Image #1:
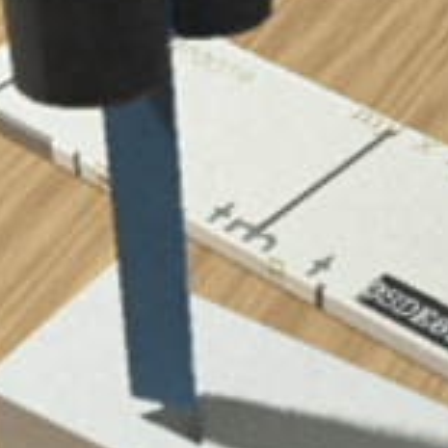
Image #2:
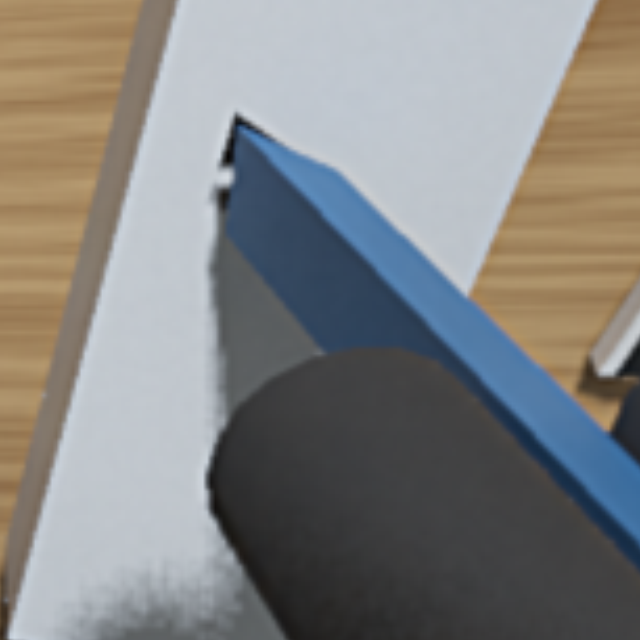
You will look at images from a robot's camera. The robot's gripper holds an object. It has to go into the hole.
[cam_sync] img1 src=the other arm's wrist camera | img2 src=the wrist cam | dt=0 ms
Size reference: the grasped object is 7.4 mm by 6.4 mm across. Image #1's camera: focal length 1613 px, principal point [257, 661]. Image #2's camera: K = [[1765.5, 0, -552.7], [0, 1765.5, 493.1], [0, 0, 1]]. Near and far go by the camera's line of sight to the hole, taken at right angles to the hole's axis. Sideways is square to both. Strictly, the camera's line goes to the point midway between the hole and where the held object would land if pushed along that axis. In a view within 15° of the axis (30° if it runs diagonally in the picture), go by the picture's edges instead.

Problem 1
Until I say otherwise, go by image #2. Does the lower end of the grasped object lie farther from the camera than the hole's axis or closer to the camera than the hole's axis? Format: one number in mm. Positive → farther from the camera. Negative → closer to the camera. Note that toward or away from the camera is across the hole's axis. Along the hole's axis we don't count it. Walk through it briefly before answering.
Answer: Image #2: tip at [264, 175], hole at [255, 169]
Image #1: tip at [174, 396], hole at [182, 417]
Let g be the gap along the axis, d the offset away from image #2's camera, and s the offset to the right in image #2
s ≈ 0.4 mm
In image #2 it looks 0.5 mm out along the axis: 0.52 g + 0.85 d = 0.5
In image #1 it looks 2.0 mm out along the axis: 0.72 g - 0.2 d + 0.66 s = 2.0
Solving: g = 2.2 mm, d = -0.8 mm
Answer: -0.8
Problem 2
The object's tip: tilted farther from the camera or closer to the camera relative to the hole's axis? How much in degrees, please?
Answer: Farther, 3 degrees
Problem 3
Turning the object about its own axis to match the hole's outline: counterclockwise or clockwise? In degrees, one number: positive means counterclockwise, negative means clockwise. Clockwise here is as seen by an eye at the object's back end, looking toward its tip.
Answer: -7
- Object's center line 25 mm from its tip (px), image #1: [153, 141]
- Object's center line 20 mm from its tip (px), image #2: [401, 320]
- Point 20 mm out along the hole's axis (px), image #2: [294, 352]
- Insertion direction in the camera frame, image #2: [0.22, -0.65, 0.73]
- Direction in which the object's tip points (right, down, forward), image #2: [0.02, -0.54, 0.84]
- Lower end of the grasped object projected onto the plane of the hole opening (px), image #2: [260, 157]
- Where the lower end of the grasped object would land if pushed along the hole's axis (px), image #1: [175, 413]
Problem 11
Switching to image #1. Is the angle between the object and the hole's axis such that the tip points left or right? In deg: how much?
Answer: Left, 1 degree
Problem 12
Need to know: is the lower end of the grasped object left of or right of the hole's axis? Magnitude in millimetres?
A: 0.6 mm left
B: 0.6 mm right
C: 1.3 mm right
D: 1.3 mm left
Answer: A
